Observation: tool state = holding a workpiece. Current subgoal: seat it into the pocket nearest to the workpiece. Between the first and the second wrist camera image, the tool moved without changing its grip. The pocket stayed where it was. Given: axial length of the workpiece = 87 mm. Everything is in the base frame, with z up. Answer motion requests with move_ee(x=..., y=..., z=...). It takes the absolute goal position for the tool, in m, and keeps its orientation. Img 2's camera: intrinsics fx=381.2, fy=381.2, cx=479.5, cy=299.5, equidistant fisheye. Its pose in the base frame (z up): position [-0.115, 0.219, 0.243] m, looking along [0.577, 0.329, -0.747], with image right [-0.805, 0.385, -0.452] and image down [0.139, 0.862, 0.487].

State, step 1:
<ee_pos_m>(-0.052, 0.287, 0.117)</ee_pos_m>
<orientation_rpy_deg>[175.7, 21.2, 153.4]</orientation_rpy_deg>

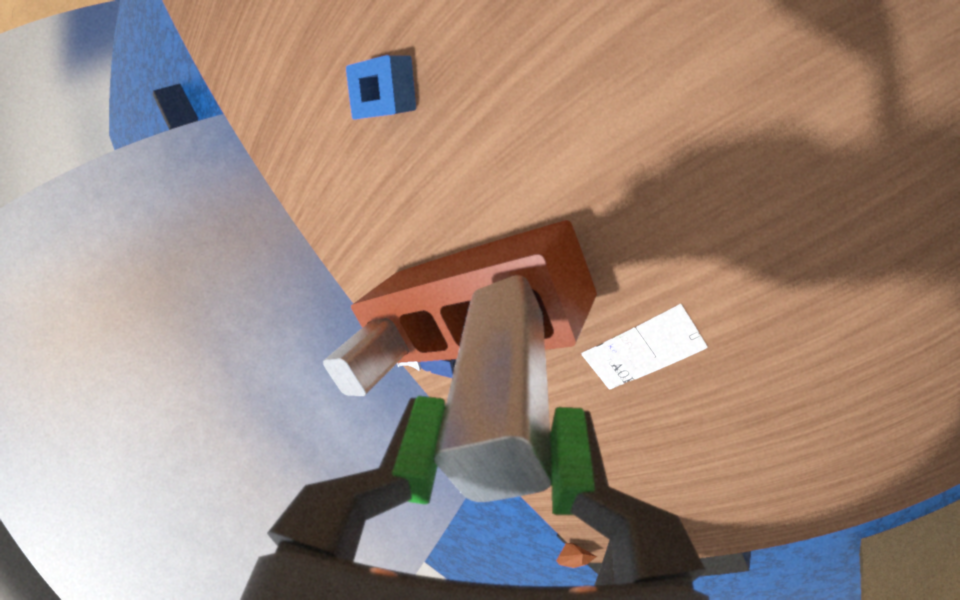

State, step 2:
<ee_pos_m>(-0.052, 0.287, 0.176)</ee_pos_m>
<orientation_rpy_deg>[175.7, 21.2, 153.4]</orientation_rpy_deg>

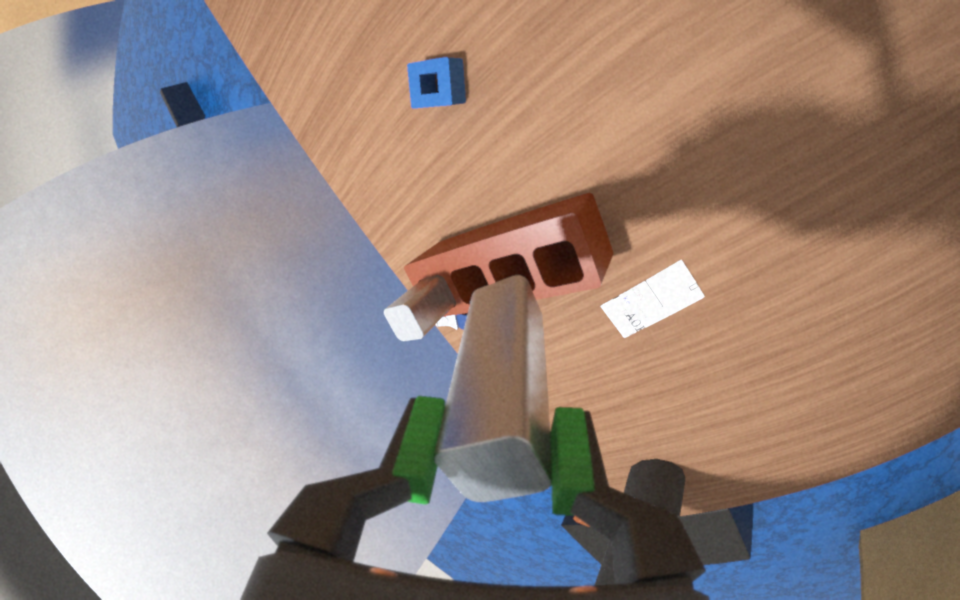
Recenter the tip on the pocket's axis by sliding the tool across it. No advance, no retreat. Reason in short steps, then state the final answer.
Now at (-0.052, 0.287, 0.176)
Move by (0.000, 0.010, 0.000)
x: -0.052 + 0.000 = -0.052
y: 0.287 + 0.010 = 0.297
z: 0.176 + 0.000 = 0.176
=> move_ee(x=-0.052, y=0.297, z=0.176)
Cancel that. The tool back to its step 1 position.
move_ee(x=-0.052, y=0.287, z=0.117)
